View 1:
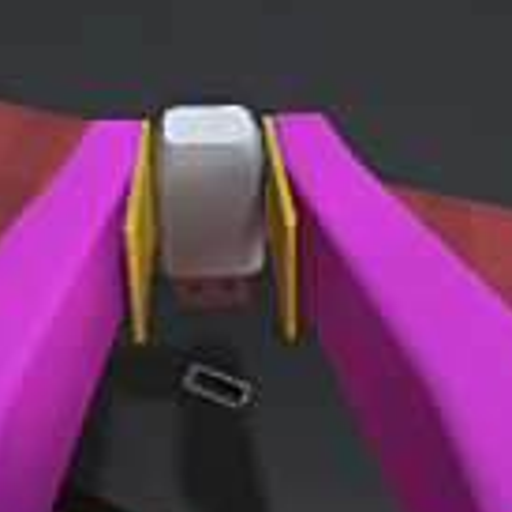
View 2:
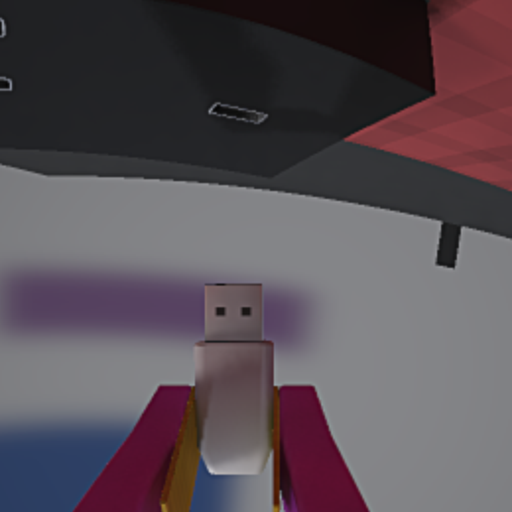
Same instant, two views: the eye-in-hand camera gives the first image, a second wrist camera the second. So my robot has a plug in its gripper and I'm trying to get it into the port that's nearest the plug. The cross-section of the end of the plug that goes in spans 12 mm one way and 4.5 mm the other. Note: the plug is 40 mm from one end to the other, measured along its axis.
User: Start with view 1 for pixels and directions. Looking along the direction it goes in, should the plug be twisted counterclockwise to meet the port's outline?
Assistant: No.

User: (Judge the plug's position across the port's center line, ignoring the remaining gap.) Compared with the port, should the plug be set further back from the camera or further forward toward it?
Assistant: Further back

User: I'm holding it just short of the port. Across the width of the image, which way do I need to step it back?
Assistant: To the right.

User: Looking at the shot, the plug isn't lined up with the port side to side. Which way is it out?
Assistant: Left

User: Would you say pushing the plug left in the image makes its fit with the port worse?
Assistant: Yes

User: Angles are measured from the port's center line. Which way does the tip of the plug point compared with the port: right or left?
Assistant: Right
